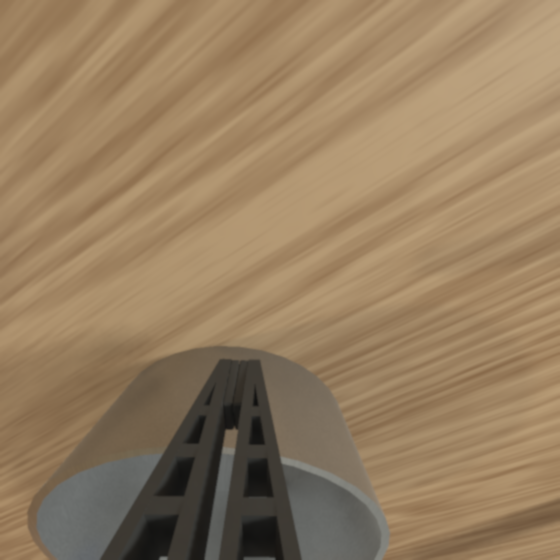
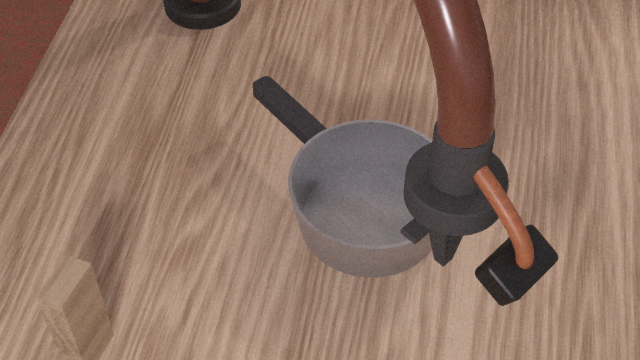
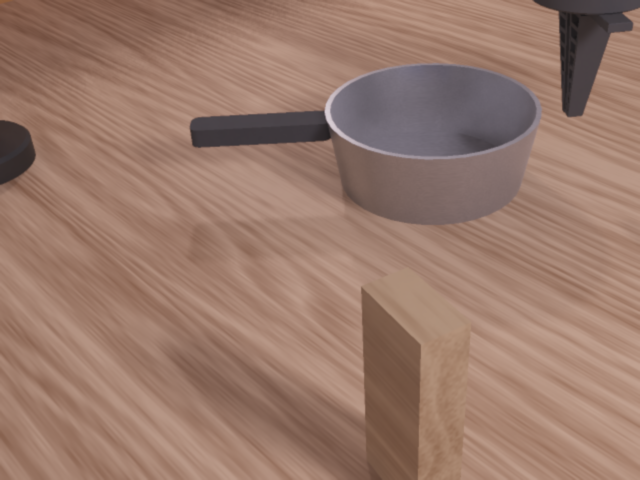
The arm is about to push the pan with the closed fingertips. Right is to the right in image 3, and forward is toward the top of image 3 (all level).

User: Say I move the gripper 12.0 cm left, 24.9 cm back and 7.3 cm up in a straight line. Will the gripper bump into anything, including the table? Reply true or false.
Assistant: false
